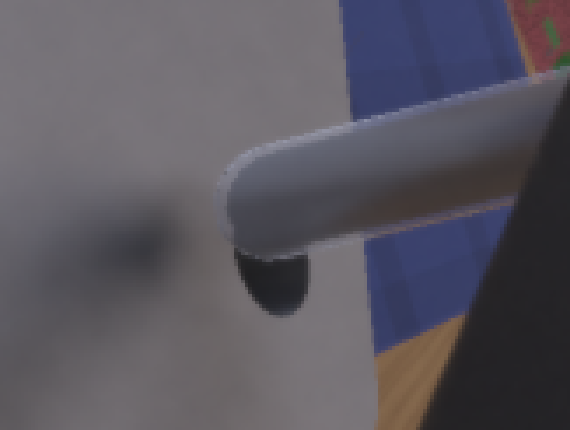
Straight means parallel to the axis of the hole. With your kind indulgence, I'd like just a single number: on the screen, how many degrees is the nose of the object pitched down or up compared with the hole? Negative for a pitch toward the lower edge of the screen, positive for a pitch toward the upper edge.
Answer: +4.0°

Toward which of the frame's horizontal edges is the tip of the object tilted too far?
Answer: Toward the top edge

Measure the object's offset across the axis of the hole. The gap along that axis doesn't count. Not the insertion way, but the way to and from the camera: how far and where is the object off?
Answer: 9 mm too close to the camera

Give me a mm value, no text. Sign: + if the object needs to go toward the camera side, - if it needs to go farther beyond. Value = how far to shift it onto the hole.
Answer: -9

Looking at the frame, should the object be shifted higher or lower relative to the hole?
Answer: Lower

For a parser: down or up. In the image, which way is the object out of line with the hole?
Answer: up

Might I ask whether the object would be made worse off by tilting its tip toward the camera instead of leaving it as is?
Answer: No

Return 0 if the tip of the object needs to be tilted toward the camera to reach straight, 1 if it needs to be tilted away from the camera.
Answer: 0

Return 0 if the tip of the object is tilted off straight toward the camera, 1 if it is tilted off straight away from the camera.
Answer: 1
